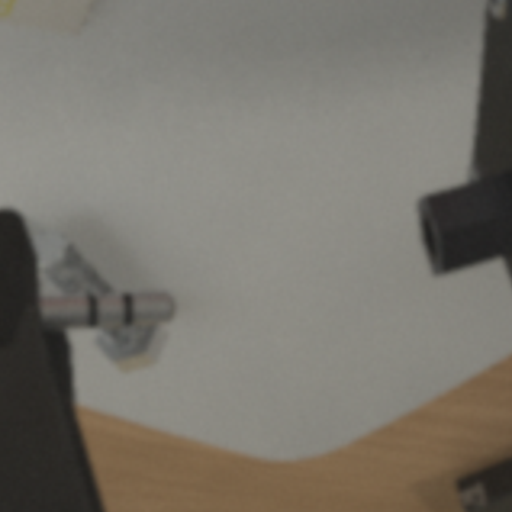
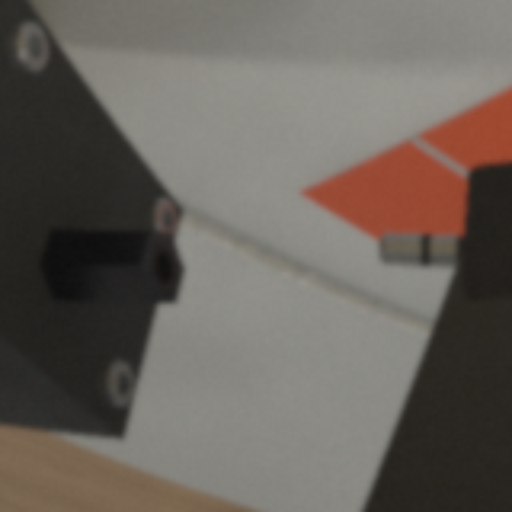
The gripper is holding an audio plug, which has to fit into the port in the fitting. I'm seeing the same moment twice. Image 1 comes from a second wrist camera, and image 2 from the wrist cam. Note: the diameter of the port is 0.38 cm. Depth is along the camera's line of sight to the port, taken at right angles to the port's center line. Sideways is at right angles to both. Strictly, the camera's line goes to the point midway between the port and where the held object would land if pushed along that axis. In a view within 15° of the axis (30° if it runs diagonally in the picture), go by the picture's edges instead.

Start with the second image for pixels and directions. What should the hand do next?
Tilt the audio plug's rear end 8° toward the top of the picture and 11° nearer to the camera, pivoting on its tip. Shift the audio plug 1.2 mm toward the bottom of the picture and 1.8 mm further from the camera. Then push it straight in.
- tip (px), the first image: (172, 306)
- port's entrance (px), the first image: (429, 236)
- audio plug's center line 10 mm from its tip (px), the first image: (73, 312)
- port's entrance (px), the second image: (163, 267)
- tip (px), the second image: (380, 248)
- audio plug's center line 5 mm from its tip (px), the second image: (430, 251)
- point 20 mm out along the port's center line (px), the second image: (329, 263)
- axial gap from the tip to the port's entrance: 26.4 mm
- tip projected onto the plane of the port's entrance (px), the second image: (154, 257)
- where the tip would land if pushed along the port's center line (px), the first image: (428, 247)

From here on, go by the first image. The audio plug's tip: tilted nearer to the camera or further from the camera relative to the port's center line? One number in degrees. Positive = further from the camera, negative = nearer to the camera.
12

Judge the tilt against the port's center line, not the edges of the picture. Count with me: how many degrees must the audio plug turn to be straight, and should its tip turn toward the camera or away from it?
12 degrees, toward the camera.

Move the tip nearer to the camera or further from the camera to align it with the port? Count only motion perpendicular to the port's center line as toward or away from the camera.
nearer

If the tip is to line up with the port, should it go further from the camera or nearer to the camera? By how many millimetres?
nearer, 1.8 mm
